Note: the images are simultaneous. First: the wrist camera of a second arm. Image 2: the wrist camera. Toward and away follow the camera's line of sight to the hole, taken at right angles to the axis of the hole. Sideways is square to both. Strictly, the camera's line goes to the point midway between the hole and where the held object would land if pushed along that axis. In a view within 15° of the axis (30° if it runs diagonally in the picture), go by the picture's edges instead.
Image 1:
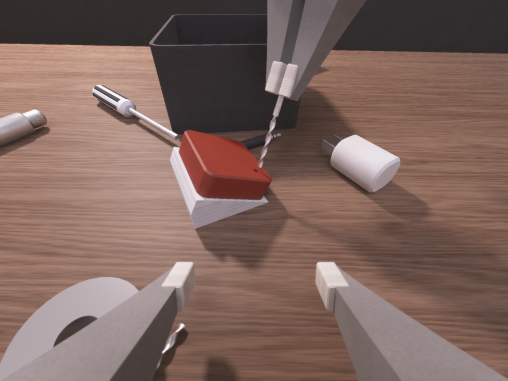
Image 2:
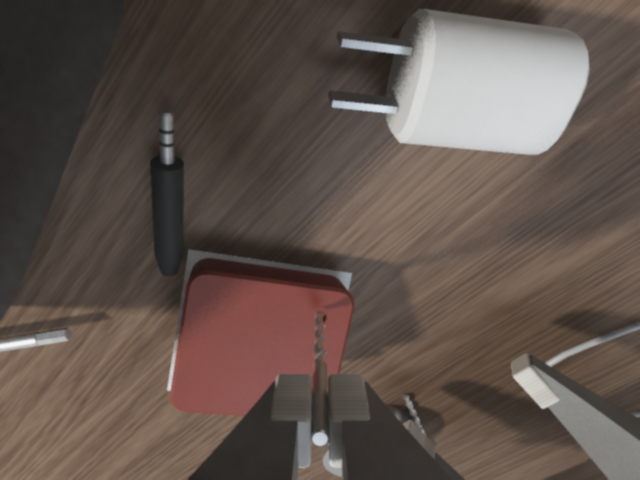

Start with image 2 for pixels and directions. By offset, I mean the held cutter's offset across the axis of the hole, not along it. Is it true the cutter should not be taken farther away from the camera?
No

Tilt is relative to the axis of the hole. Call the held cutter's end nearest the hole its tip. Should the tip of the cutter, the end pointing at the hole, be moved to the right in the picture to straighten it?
No

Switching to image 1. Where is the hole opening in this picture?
(256, 170)

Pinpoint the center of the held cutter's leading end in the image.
(259, 166)

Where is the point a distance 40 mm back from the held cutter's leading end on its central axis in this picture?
(280, 100)

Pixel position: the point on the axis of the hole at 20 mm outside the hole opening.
(270, 142)

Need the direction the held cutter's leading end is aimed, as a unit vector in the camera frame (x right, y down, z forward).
[-0.28, 0.88, 0.38]

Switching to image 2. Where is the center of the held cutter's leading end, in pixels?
(320, 313)

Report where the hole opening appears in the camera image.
(321, 317)

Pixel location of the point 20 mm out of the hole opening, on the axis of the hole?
(336, 346)

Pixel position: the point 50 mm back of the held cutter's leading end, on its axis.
(320, 415)

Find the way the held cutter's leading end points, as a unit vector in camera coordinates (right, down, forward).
[0.00, -0.22, 0.97]

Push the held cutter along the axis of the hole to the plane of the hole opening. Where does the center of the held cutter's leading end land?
(318, 310)

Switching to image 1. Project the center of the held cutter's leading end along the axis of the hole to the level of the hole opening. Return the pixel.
(257, 169)
